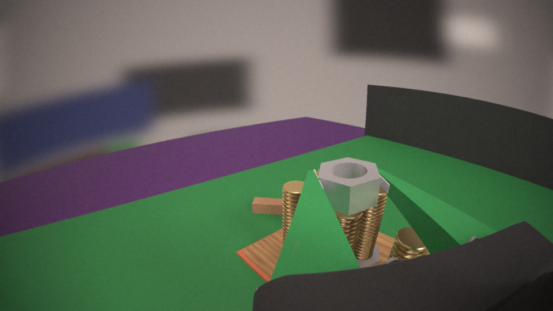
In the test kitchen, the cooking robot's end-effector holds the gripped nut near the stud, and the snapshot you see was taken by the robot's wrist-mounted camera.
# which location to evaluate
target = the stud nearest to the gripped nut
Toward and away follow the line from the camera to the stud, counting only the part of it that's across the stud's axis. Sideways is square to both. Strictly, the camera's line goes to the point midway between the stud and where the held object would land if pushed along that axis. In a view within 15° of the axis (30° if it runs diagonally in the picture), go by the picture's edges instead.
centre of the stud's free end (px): (347, 209)
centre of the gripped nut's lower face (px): (347, 196)
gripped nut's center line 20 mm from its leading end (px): (348, 170)
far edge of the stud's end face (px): (348, 201)
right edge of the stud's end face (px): (362, 210)
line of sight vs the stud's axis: 59°
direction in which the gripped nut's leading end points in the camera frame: [0.10, 0.93, 0.35]
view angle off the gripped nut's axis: 58°
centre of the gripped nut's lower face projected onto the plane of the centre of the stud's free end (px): (345, 210)
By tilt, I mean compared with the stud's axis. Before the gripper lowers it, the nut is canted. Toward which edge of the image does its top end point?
Left
